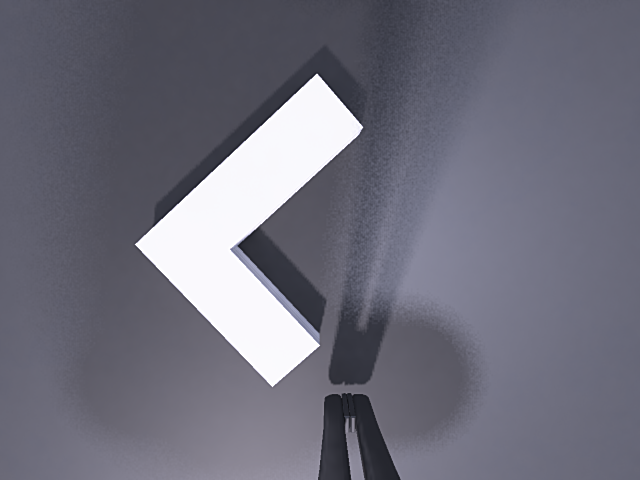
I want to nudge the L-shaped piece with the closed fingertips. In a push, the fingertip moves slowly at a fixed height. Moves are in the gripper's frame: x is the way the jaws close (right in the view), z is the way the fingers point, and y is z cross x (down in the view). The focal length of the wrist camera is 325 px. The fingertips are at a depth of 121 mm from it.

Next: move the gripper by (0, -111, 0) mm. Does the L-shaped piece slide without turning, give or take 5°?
No

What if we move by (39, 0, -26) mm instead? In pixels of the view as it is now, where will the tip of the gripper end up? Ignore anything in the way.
(488, 451)

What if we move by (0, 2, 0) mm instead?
(346, 405)
